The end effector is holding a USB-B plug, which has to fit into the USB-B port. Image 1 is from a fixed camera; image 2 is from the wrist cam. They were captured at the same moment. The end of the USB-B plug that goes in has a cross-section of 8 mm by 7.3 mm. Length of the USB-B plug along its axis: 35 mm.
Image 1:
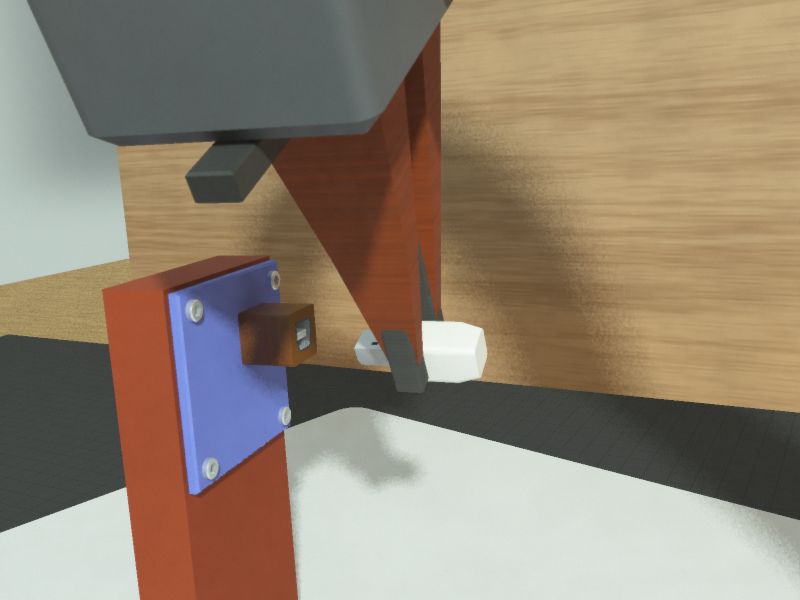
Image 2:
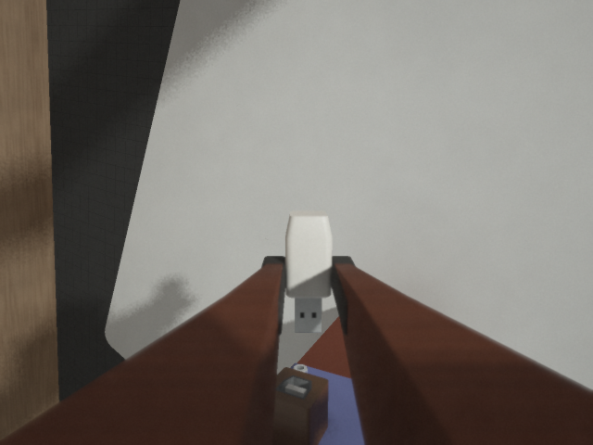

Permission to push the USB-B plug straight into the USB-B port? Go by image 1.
No. Twist the USB-B plug 27 deg clockwise, as seen from its tail end. Move the USB-B plug 3 mm up in the image and 2 mm away from the camera. Then guide it straight in.
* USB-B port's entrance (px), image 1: (303, 334)
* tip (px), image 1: (360, 348)
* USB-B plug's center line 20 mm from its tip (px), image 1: (427, 351)
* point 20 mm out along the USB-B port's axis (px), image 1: (366, 336)
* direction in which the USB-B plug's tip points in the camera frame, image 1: [-0.94, -0.02, 0.34]
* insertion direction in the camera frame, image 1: [-0.94, -0.02, 0.34]
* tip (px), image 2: (307, 327)
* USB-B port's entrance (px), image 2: (295, 386)
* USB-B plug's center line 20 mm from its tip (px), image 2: (308, 264)
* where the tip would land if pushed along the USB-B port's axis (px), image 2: (307, 383)
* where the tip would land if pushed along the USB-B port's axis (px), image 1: (300, 346)
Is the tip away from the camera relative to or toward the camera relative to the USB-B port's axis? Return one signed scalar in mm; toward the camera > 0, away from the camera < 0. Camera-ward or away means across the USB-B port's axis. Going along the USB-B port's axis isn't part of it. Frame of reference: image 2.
-1
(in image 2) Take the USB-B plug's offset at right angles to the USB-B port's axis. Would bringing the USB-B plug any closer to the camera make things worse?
No
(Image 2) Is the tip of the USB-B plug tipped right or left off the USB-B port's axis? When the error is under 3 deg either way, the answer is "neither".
neither
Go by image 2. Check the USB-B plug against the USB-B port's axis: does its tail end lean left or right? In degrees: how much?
0 deg
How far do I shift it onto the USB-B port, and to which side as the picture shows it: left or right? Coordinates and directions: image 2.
4 mm to the left
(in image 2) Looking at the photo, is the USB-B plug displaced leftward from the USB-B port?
No
